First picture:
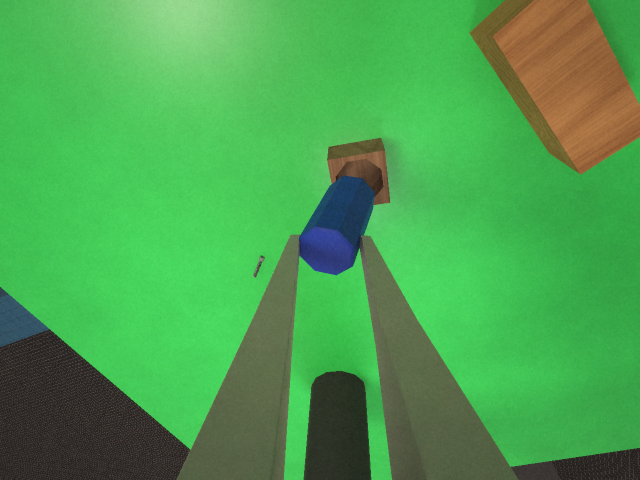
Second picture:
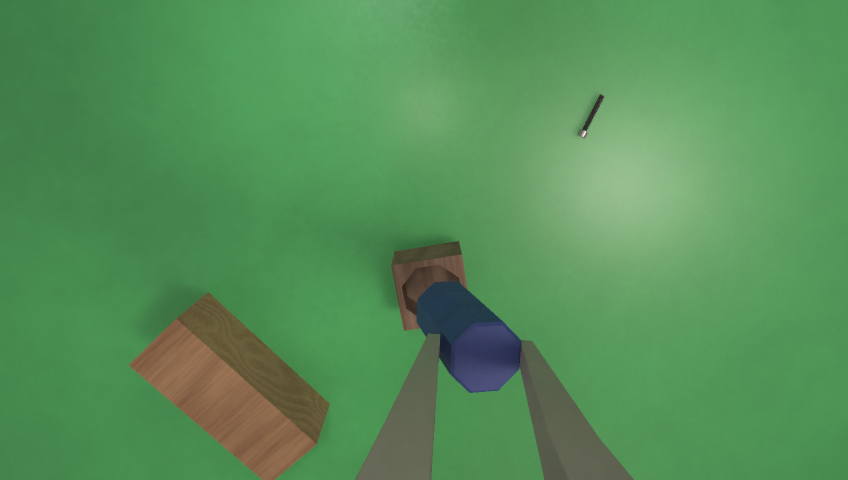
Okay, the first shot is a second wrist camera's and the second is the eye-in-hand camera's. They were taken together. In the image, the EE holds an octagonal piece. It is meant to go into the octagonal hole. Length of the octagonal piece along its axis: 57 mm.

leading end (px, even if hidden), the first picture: (351, 196)
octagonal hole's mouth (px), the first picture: (359, 182)
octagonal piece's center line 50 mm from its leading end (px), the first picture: (329, 244)
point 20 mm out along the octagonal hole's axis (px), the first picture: (360, 195)
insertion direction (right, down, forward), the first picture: [0.05, -0.54, 0.84]
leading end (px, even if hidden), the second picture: (444, 308)
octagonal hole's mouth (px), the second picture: (432, 293)
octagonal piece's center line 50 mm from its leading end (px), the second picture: (480, 350)
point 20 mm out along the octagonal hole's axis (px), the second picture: (432, 308)
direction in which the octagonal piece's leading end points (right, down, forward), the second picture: [-0.22, -0.18, 0.96]
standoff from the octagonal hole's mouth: 21 mm
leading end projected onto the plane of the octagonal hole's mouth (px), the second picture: (443, 292)
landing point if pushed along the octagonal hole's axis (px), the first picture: (351, 182)
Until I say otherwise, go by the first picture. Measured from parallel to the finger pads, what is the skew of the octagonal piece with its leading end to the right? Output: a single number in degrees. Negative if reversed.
17
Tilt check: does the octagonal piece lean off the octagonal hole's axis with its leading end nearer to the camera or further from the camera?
nearer
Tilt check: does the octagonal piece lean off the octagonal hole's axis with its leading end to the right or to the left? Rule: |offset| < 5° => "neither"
right
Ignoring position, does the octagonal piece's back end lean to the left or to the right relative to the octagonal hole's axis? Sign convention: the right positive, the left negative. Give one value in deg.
-14
